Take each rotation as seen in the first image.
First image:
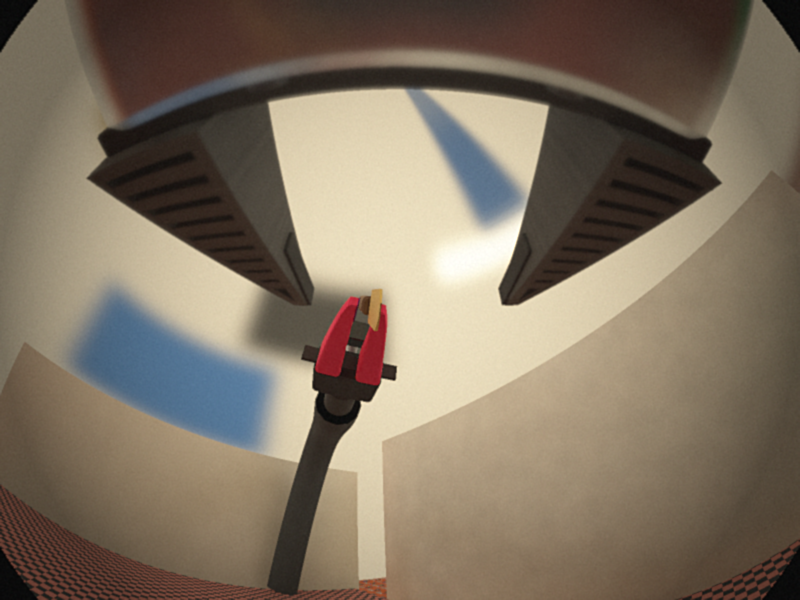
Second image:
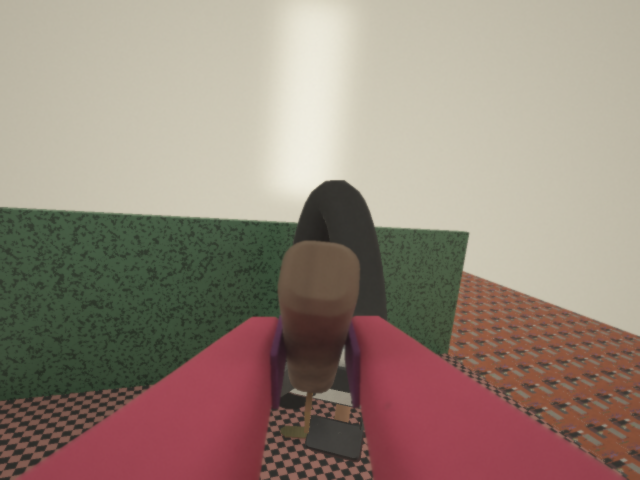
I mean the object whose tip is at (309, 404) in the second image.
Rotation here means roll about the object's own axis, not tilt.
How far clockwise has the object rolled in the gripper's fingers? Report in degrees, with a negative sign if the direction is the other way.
-6.9

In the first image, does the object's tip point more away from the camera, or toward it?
toward

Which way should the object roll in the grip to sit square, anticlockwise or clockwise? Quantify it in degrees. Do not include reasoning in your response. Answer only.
clockwise, 6.9 degrees
